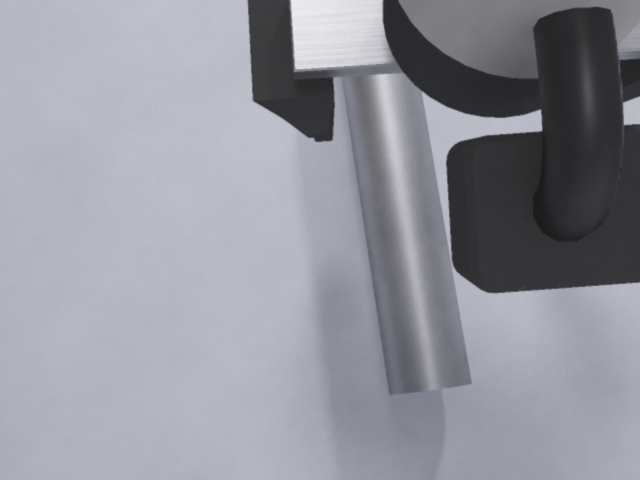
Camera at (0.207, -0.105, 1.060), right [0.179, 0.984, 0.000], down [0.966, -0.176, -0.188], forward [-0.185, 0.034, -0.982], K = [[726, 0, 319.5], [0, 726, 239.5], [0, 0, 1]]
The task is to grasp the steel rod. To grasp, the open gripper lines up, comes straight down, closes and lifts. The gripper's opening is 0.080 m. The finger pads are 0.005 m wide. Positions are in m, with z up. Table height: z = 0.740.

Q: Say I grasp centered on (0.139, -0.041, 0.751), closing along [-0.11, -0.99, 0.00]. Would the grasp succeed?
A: Yes.
